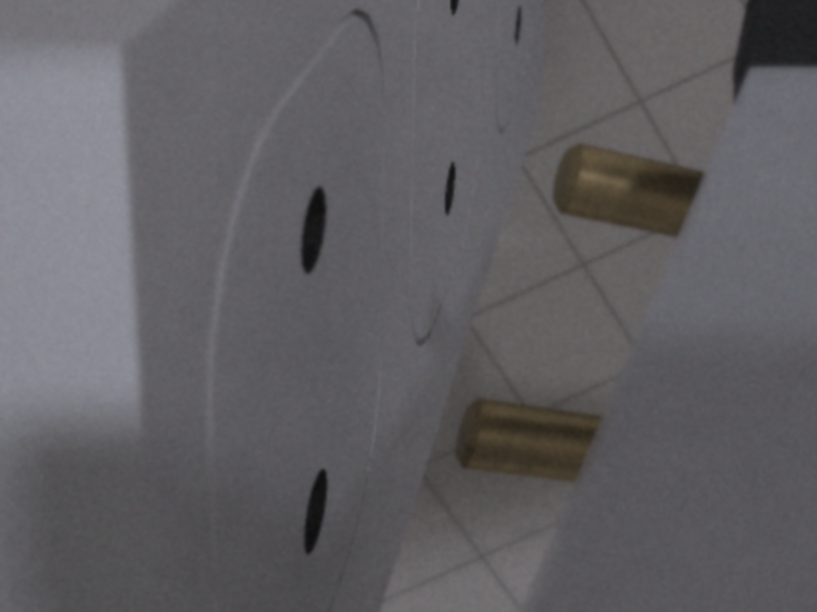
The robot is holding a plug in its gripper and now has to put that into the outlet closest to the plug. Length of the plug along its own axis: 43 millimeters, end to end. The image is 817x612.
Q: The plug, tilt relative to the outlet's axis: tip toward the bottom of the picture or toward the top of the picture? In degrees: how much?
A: 6° up
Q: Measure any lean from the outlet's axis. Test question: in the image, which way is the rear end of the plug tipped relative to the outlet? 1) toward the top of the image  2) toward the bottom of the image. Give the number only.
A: 2
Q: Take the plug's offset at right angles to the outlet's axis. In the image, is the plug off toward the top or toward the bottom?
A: Top
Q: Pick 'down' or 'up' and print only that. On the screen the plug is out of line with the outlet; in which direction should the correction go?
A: down
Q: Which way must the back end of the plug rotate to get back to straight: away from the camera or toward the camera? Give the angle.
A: Toward the camera, 19°
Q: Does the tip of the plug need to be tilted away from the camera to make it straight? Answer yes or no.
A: yes
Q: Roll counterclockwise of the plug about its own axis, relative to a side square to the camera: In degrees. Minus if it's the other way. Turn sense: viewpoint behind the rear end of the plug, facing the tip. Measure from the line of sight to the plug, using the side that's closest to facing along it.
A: 33
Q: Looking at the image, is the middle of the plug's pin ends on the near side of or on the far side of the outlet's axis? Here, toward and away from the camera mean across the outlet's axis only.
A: far side
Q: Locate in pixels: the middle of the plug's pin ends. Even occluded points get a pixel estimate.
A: (511, 307)
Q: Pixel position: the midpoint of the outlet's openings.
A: (315, 375)
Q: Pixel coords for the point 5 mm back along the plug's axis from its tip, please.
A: (588, 321)
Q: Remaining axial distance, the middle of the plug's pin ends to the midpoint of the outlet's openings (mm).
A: 10.2 mm
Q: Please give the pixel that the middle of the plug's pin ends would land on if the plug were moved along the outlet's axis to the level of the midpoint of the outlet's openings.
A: (341, 299)
